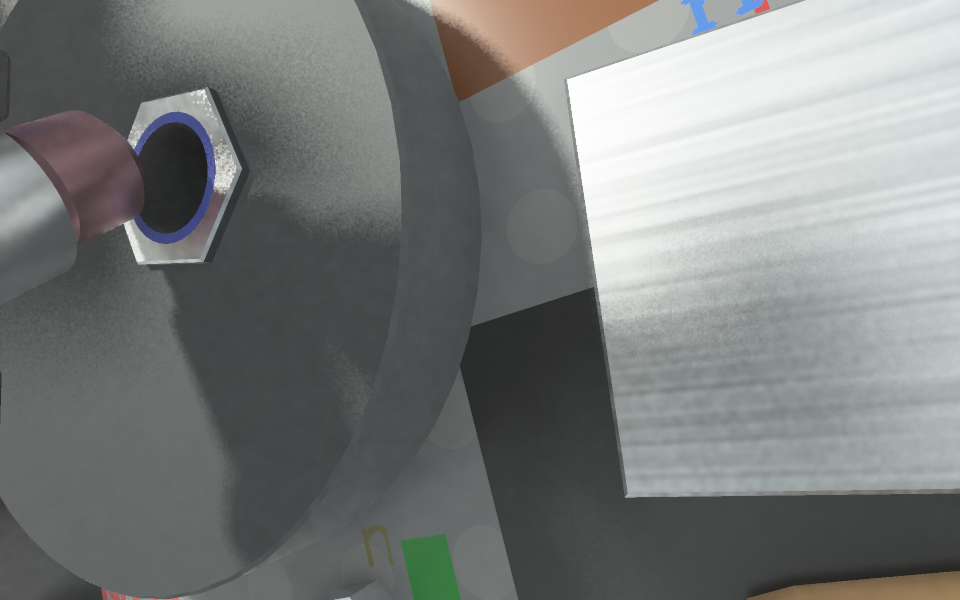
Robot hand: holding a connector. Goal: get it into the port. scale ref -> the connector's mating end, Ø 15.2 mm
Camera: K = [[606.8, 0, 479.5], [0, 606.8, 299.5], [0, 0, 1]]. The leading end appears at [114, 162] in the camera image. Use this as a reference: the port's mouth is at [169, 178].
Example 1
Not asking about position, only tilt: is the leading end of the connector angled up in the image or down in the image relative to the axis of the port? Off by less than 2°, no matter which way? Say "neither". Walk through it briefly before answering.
Leading end at [114, 162]
10 mm back along its center line: [44, 188]
If it were straight, that would be at [32, 143]
The difference has a component of 42.1 px down in the image
At about 8.21 px/mm, that's 42.1 / 8.21 = 5.1 mm
Its rear end leans asin(5.1 / 10) = 31° that way, so its leading end points up in the image
=> Up

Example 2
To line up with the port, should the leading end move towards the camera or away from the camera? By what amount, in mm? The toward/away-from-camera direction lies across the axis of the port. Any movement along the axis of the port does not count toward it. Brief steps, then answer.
Leading end at [114, 162], port at [169, 178]
Gap along the axis ≈ 4.3 mm
Pushed straight in, it lands at [144, 169]
Its miss has a component of 26.3 px away from the camera
Scale that way ≈ 4.6 px/mm
Offset = 26.3 / 4.6 = 5.7 mm
=> Towards, 5.7 mm
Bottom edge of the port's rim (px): [159, 232]
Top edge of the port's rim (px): [179, 122]
